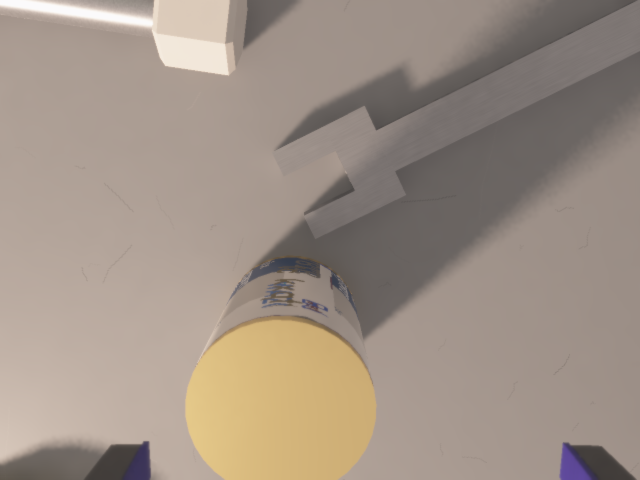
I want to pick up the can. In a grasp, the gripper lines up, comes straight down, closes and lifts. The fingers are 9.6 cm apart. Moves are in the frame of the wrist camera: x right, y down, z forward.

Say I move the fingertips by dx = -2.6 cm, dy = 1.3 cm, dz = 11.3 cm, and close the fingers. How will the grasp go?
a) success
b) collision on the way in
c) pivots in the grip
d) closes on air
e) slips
a

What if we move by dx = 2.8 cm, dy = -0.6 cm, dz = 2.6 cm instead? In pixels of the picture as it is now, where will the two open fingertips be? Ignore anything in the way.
(278, 400) and (622, 402)

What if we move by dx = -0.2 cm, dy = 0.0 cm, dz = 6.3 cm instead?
(197, 389) and (477, 390)
